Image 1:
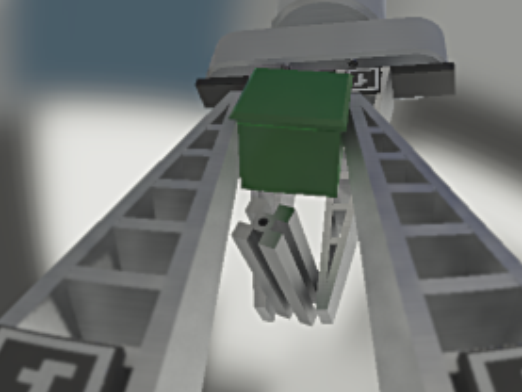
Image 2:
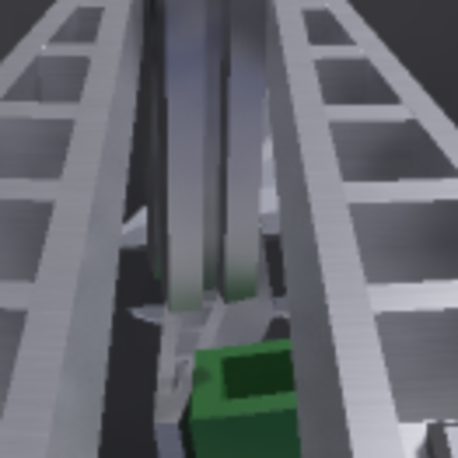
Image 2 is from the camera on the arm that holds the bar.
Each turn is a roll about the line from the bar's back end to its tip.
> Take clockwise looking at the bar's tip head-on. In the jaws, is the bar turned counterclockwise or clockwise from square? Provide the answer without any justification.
Clockwise
